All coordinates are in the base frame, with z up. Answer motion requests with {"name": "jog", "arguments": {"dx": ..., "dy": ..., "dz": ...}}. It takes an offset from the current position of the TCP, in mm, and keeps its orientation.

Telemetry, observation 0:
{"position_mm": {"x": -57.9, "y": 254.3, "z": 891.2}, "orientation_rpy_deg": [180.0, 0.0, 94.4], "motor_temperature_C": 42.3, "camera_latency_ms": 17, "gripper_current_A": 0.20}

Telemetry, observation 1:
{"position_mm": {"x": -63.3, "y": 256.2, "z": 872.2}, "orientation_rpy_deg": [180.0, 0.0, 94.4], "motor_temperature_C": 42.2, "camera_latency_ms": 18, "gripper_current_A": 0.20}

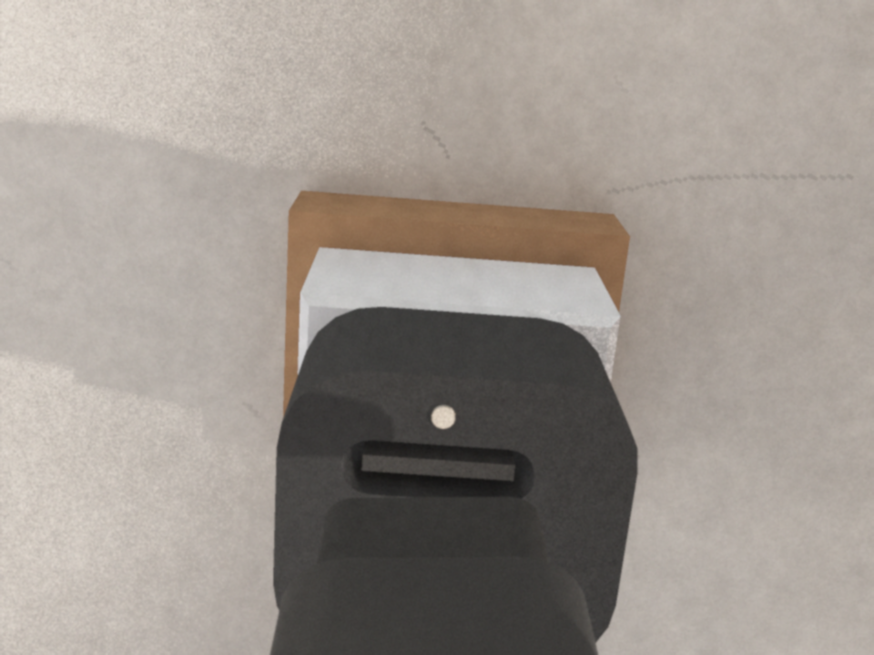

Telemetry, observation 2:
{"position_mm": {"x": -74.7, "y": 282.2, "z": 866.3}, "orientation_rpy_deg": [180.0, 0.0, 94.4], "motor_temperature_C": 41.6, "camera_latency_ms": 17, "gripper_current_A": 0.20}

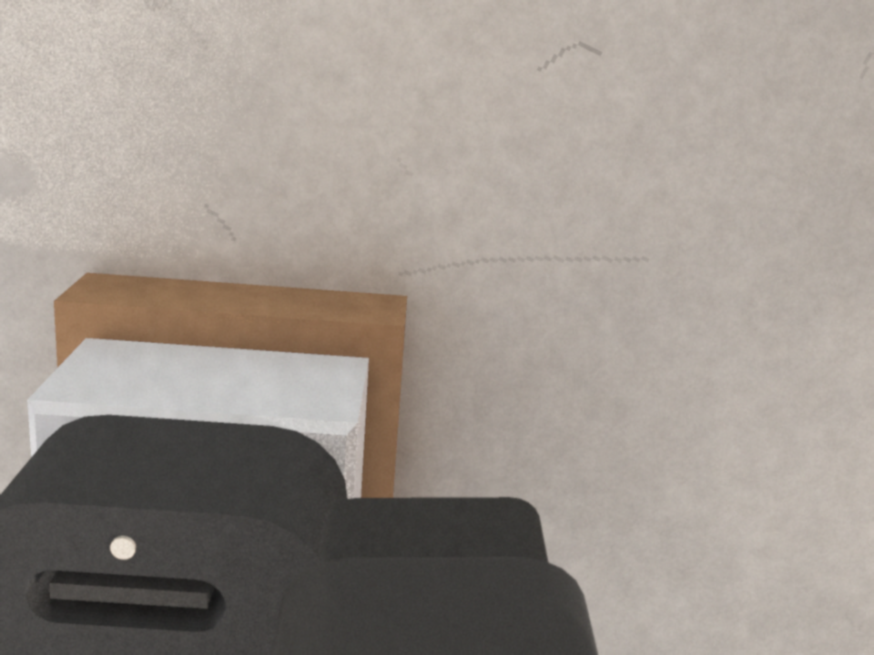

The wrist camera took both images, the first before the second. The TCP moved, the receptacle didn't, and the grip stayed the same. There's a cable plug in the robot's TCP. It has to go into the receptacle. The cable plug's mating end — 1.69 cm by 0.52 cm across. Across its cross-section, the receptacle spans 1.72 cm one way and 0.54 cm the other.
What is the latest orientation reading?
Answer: [180.0, 0.0, 94.4]
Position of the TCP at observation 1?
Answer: {"x": -63.3, "y": 256.2, "z": 872.2}
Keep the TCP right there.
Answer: {"name": "jog", "arguments": {"dx": 0.0, "dy": 0.0, "dz": 0.0}}
